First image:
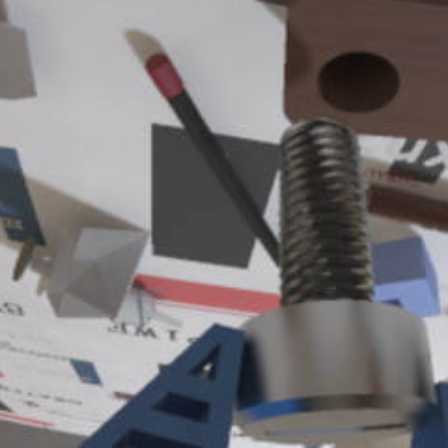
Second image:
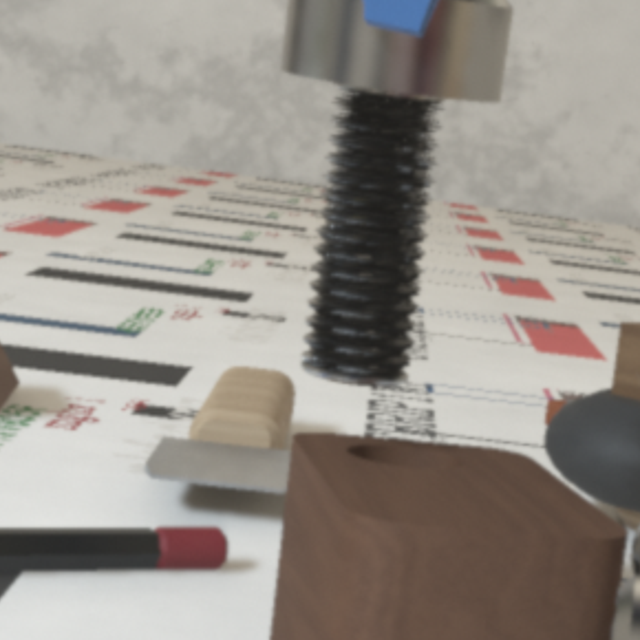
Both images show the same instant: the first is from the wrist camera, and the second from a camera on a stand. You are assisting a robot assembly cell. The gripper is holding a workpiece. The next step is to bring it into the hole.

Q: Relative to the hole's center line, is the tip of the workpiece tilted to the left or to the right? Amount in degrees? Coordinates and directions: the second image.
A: 0.5° left
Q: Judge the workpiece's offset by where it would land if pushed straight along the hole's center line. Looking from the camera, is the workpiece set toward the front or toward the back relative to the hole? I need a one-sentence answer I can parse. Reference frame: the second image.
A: It is set toward the back.
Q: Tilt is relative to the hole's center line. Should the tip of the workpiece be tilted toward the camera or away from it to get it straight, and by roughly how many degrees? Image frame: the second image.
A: Toward the camera, 3.7°
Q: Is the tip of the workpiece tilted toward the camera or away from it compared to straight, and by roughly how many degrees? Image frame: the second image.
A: Away from the camera, 3.7°
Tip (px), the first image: (319, 142)
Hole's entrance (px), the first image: (358, 83)
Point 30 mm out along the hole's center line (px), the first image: (362, 206)
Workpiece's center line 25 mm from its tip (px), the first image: (325, 253)
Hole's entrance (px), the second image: (405, 456)
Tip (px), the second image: (354, 374)
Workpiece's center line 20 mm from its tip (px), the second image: (371, 235)
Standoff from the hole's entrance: 9.9 mm
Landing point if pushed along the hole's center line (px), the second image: (345, 443)
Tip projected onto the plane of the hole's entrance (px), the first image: (320, 107)
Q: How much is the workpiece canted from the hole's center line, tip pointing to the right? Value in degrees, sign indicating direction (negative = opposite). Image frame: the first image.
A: -3.7
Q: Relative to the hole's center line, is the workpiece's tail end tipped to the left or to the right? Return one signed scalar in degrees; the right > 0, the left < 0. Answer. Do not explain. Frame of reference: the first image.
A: 3.7
